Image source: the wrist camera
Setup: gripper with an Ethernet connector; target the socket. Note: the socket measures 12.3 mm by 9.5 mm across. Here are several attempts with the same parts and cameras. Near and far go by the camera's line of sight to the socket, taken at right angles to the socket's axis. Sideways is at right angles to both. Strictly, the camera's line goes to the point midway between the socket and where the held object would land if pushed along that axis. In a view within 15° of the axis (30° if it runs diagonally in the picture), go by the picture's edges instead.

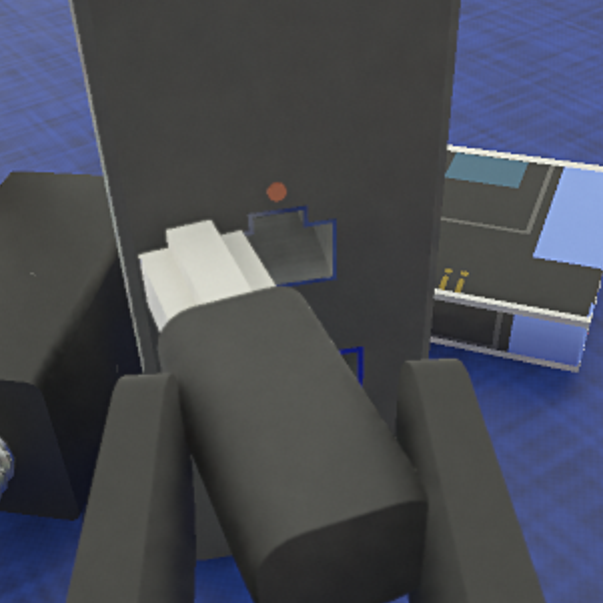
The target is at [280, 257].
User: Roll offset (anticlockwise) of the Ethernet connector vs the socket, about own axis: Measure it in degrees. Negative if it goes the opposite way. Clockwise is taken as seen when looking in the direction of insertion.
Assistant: 0

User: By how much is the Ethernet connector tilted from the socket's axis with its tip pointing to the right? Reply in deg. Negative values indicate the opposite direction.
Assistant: -9
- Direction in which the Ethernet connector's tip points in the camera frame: [-0.32, -0.64, 0.70]

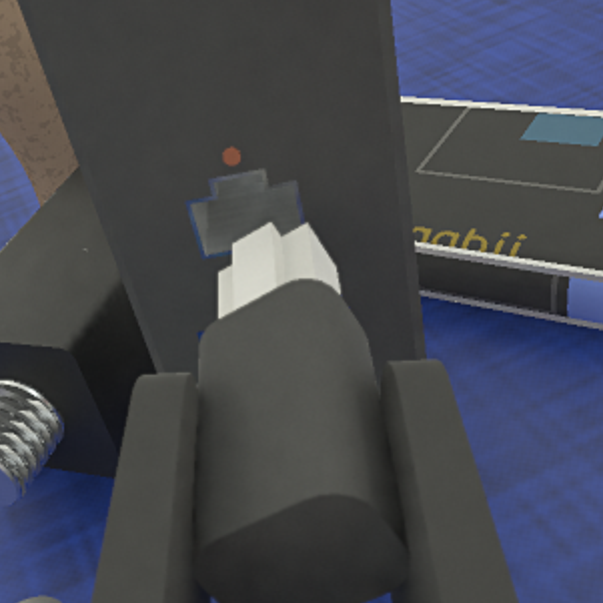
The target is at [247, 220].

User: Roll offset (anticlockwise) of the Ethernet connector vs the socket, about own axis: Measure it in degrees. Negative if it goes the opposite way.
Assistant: 20

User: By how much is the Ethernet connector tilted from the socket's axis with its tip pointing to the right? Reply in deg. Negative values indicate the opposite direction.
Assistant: -1

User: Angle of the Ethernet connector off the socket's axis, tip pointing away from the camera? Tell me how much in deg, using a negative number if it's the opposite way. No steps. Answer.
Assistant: 4
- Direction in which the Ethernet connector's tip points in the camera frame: [-0.03, -0.63, 0.77]

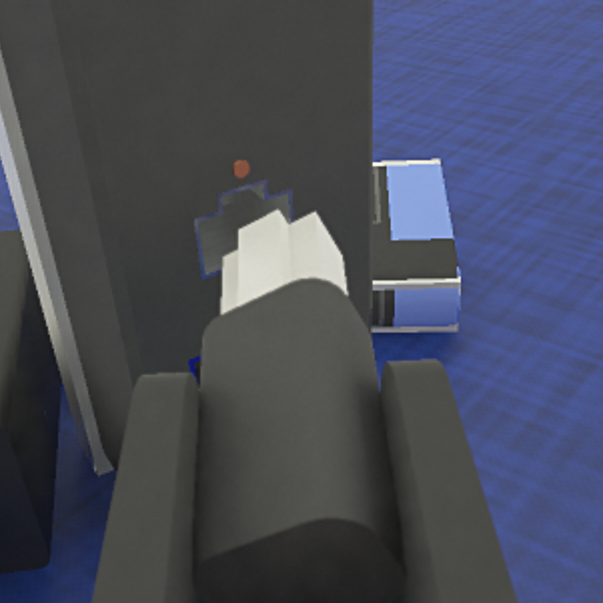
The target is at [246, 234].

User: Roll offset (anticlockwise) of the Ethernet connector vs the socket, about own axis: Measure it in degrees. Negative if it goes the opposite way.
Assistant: 26

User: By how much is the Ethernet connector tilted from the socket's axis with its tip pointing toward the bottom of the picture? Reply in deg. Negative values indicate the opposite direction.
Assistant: -24

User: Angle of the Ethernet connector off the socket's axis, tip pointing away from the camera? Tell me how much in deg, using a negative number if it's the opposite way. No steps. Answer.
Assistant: 15
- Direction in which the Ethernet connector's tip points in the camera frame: [-0.01, -0.69, 0.72]

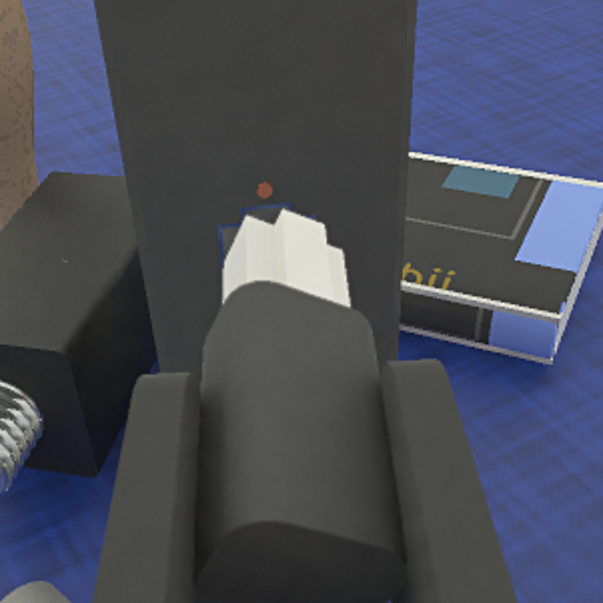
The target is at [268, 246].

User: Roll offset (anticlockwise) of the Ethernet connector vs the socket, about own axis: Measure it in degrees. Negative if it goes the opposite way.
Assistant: -26

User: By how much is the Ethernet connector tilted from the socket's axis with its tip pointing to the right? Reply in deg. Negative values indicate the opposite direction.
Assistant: 6
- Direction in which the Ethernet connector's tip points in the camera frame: [-0.01, -0.69, 0.72]

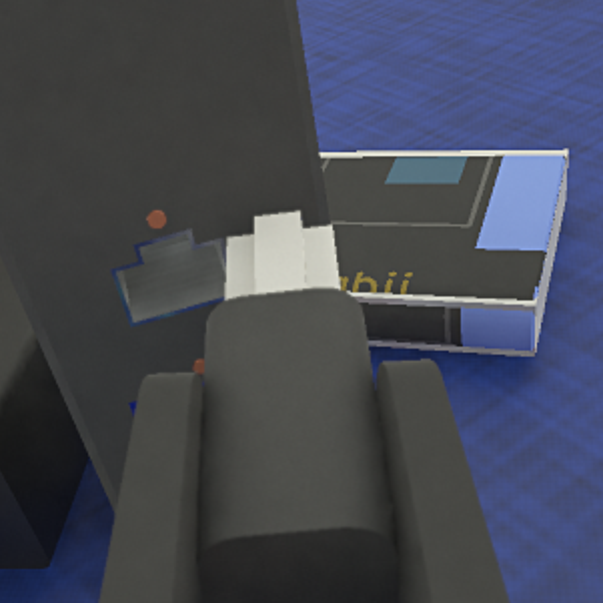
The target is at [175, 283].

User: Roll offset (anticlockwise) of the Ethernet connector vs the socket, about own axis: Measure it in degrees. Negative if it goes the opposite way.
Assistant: -3

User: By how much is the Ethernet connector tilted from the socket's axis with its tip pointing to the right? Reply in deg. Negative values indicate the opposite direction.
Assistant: 13

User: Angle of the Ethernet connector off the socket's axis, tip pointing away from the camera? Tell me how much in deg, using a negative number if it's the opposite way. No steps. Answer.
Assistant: 0
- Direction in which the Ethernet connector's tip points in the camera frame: [-0.01, -0.69, 0.72]

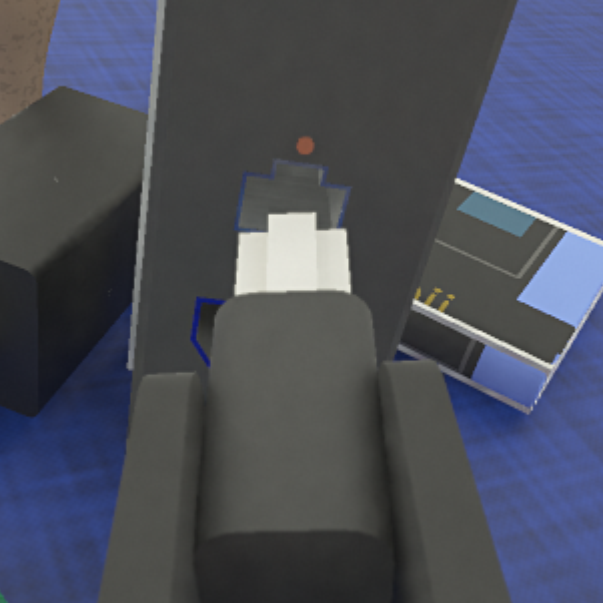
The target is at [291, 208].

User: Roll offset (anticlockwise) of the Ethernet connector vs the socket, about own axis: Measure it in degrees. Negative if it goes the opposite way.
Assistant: 13

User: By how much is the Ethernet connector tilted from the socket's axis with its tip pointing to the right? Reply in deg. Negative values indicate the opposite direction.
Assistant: 2

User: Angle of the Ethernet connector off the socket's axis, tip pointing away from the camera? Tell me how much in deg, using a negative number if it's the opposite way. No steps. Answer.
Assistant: 0
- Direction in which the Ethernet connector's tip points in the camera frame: [0.03, -0.69, 0.72]

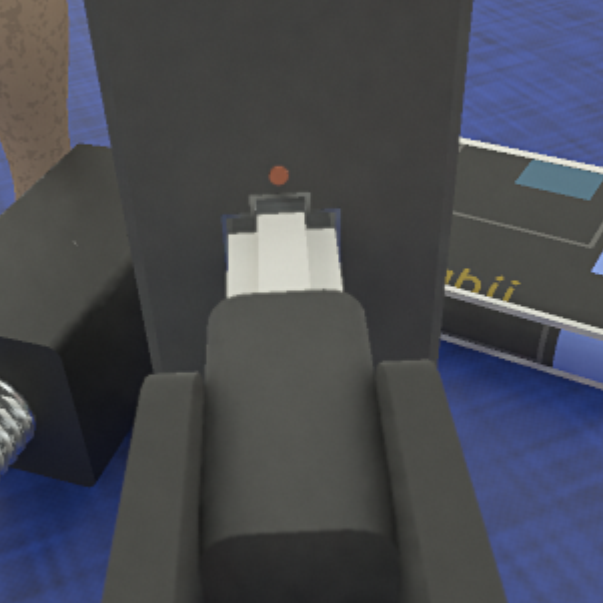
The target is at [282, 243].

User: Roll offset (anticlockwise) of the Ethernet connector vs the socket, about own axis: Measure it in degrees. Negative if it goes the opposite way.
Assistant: 0

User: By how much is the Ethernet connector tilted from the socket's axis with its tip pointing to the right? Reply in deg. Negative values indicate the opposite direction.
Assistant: 0

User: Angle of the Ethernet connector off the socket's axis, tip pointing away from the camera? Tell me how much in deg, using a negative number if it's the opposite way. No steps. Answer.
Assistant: 0
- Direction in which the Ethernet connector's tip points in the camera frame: [-0.01, -0.69, 0.72]
